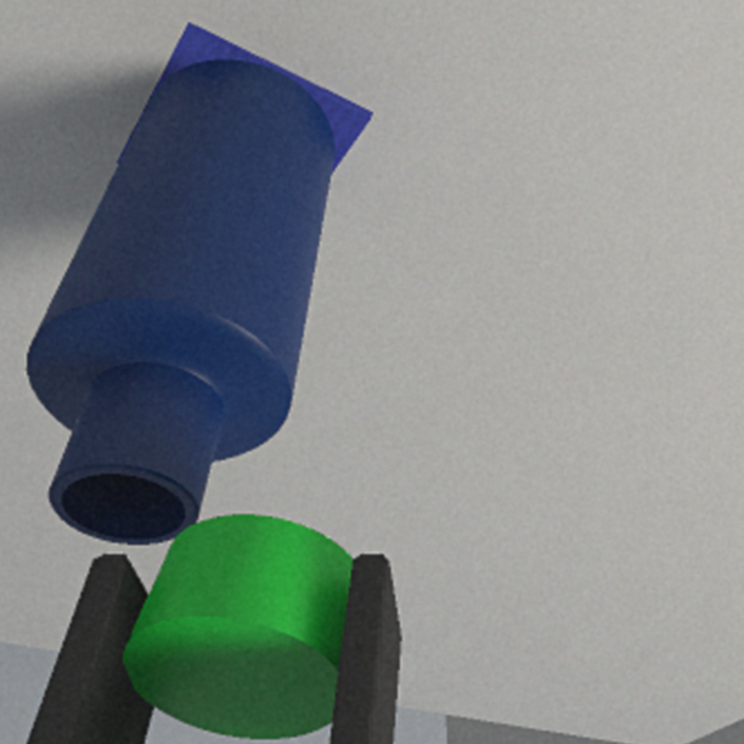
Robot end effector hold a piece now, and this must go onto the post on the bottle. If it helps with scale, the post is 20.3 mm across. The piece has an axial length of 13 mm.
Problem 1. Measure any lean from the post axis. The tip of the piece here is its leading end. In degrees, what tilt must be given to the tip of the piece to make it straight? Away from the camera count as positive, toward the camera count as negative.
-4°
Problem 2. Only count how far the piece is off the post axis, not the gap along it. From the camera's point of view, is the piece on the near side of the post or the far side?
The near side.
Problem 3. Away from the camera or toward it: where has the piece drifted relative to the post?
Toward it
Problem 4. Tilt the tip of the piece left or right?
Left
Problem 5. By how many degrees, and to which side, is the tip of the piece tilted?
8° to the right
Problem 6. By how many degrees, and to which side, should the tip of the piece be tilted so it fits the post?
8° to the left
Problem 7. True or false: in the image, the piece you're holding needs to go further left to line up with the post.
True
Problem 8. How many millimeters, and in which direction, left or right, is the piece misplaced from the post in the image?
20.1 mm, right
